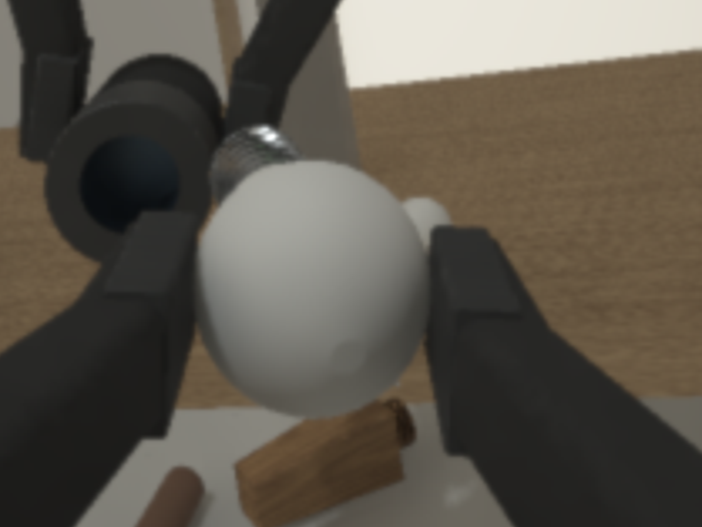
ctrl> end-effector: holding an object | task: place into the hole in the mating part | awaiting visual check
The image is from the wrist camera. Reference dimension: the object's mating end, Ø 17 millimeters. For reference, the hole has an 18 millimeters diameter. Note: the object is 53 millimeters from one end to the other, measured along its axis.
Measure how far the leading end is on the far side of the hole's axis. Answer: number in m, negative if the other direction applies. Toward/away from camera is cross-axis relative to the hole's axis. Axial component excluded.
-0.0080
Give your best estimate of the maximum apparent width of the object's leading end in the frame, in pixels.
88 px
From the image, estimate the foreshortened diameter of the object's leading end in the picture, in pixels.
77 px
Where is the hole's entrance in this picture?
(129, 185)
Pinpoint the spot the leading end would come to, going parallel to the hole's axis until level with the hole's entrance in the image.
(254, 164)
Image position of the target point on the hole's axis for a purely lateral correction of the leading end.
(127, 189)
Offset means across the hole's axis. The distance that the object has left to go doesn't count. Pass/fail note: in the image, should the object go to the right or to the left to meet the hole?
To the left
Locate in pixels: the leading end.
(255, 168)
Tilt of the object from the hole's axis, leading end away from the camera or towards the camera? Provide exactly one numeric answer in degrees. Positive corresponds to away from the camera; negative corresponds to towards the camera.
-6
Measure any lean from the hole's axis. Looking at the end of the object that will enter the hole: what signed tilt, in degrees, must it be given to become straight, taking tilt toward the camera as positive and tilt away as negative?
-6°
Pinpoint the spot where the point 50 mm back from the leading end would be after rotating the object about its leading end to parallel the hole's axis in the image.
(257, 288)
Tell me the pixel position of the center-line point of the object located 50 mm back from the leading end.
(340, 341)
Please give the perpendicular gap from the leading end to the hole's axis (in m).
0.0227 m
